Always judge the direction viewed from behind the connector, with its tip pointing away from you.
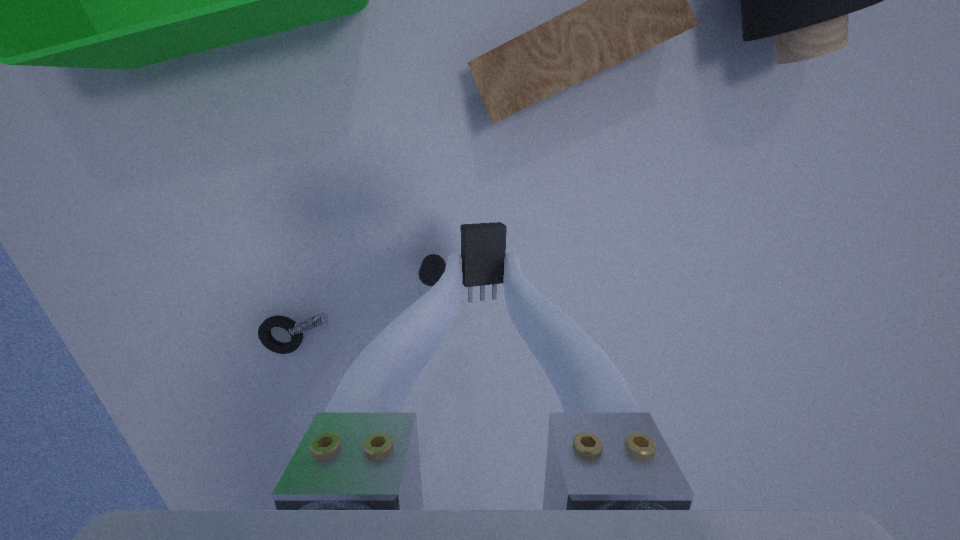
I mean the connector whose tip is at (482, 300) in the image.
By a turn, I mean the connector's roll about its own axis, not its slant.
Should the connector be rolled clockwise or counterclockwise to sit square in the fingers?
Clockwise

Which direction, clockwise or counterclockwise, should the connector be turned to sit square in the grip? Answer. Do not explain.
Clockwise
